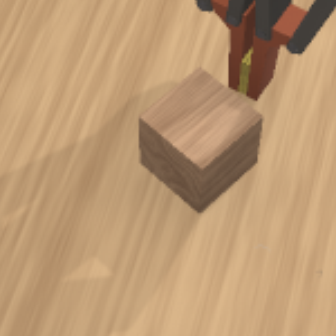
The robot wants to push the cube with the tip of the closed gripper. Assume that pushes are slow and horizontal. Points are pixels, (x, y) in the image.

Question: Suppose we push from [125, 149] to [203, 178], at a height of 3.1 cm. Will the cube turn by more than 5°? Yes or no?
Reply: Yes
